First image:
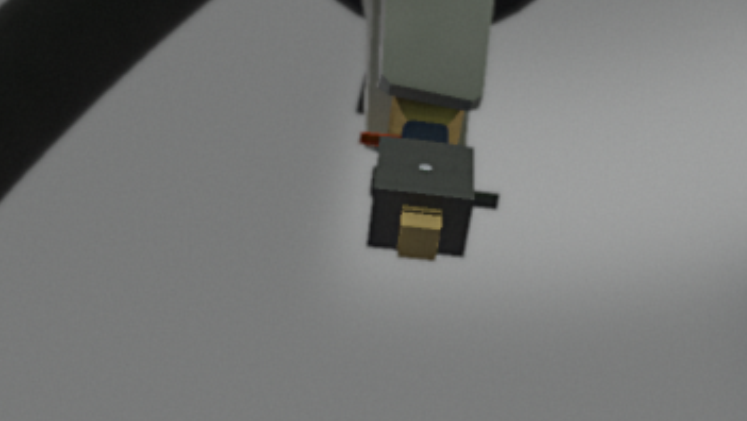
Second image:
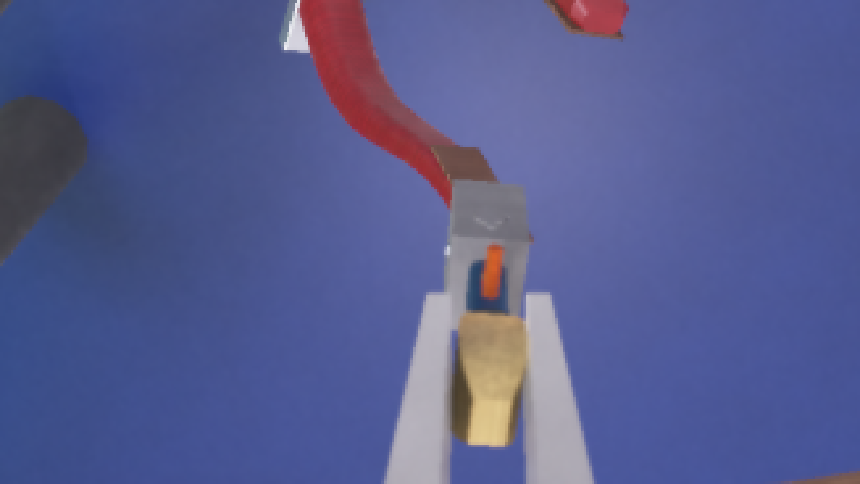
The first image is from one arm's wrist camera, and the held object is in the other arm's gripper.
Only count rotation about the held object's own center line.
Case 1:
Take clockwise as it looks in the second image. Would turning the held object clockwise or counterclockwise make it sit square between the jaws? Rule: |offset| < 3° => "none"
Counterclockwise
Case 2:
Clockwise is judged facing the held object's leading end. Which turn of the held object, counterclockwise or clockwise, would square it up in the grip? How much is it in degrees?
Clockwise, 6°
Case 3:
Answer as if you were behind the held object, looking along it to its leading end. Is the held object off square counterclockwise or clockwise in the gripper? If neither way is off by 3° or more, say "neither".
Clockwise
